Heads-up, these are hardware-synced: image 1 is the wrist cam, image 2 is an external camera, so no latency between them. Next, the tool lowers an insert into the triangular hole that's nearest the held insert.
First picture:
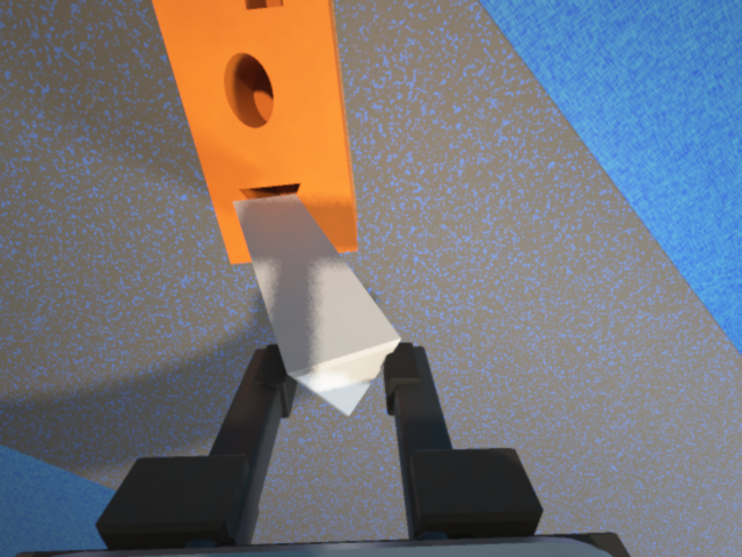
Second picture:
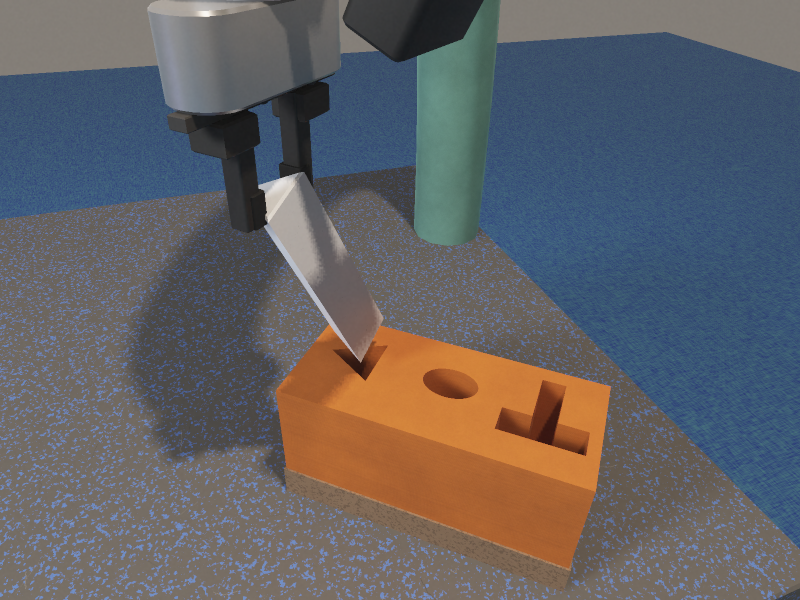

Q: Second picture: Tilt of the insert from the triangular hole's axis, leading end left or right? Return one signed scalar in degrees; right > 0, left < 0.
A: 19

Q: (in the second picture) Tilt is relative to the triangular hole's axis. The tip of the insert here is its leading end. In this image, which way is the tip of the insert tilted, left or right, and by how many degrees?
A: Right, 19 degrees

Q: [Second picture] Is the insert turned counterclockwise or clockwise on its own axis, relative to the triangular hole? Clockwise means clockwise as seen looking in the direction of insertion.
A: Clockwise

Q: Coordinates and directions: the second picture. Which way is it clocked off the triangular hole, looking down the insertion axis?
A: Clockwise

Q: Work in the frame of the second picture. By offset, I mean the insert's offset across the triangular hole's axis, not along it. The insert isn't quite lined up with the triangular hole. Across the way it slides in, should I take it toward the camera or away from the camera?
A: toward

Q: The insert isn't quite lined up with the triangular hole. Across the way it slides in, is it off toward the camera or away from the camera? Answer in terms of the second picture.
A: away

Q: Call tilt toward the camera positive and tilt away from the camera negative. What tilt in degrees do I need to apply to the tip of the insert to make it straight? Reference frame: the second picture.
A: +15°

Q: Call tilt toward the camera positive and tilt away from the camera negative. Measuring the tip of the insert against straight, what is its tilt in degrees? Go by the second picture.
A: -15°
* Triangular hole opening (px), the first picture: [273, 204]
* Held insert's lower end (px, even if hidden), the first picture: [267, 213]
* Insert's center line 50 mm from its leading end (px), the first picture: [287, 255]
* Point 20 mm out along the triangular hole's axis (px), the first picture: [266, 212]
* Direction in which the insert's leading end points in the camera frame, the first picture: [-0.42, -0.53, 0.74]
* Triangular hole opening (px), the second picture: [362, 358]
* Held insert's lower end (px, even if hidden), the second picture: [360, 338]
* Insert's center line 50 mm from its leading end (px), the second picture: [330, 290]
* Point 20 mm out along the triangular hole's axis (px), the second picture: [361, 334]
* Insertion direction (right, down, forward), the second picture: [-0.02, 0.81, 0.58]
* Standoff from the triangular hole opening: 15.8 mm
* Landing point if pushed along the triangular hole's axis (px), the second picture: [360, 356]
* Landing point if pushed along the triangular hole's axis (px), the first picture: [273, 206]

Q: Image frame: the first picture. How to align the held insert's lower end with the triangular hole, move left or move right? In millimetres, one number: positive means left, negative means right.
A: -0.6
